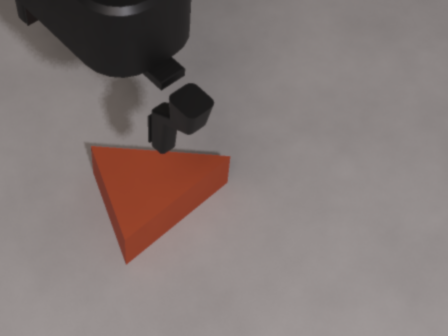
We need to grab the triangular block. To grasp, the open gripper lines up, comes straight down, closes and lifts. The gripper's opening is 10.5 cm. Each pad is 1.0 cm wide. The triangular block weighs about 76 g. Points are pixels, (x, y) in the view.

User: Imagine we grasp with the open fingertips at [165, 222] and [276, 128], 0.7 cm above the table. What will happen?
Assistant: A finger hits the triangular block on the way in.
